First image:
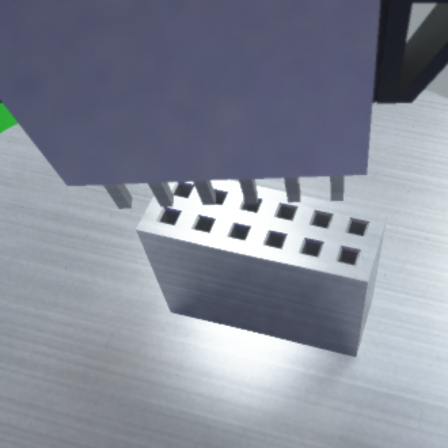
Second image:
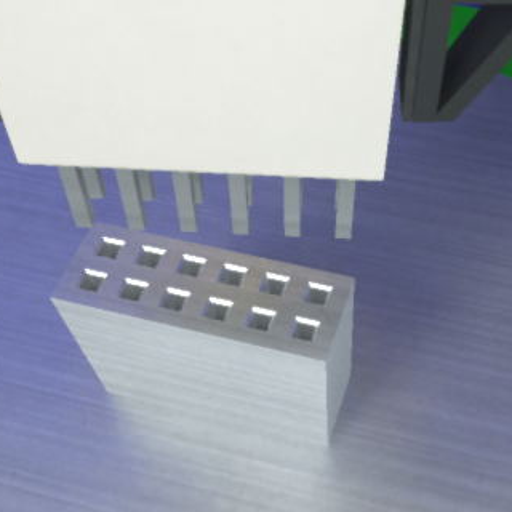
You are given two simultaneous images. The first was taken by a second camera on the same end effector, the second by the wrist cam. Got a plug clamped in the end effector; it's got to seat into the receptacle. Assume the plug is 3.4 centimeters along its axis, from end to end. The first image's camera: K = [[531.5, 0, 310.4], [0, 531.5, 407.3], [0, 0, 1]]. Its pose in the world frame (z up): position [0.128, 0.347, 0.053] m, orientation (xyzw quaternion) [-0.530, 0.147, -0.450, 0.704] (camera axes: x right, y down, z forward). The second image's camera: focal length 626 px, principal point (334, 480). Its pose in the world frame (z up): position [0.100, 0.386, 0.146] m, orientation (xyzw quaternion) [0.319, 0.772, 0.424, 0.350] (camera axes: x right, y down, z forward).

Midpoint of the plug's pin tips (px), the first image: (231, 180)
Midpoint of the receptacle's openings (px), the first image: (262, 221)
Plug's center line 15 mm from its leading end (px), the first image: (199, 76)
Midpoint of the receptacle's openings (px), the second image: (203, 287)
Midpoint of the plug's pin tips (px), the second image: (218, 213)
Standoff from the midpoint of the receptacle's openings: 8.7 mm
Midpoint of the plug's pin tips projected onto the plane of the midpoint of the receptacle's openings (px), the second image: (231, 274)
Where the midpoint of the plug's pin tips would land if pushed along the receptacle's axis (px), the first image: (239, 232)

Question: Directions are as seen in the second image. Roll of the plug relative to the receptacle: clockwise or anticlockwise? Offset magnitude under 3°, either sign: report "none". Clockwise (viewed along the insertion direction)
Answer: Anticlockwise

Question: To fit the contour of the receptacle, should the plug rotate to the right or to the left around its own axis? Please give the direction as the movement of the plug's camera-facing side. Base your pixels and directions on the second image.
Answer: Left

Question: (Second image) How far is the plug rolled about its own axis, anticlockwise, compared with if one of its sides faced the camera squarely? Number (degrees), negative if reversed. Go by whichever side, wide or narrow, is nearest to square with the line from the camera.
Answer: -9.3

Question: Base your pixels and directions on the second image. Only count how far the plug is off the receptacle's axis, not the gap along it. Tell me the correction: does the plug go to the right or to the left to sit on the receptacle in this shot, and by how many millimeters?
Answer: To the left, 3.4 millimeters

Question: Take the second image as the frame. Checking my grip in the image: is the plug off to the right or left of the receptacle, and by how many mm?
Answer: Right, 3.4 mm

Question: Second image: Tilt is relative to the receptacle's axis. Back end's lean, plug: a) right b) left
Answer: a

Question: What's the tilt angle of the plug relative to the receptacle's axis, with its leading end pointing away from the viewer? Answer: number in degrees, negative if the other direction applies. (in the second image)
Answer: -9.7

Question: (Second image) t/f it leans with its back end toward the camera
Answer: false

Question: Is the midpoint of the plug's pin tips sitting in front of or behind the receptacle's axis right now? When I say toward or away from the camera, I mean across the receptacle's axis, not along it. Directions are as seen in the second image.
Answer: Behind

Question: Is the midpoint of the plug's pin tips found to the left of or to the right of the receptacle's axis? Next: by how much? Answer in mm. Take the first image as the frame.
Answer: Left, 3.3 mm

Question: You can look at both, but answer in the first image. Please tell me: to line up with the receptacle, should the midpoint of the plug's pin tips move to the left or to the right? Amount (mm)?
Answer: Right, 3.3 mm

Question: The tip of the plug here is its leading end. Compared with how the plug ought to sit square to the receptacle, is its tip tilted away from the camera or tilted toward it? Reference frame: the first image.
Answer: Away from the camera

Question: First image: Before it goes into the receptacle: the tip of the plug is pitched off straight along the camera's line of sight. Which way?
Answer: Away from the lens
